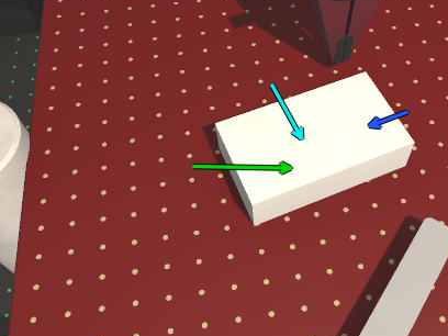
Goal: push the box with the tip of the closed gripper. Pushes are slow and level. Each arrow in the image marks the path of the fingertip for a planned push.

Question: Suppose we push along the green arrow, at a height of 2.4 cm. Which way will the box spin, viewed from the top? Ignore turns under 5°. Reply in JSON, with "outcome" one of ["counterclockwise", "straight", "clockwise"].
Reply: {"outcome": "counterclockwise"}
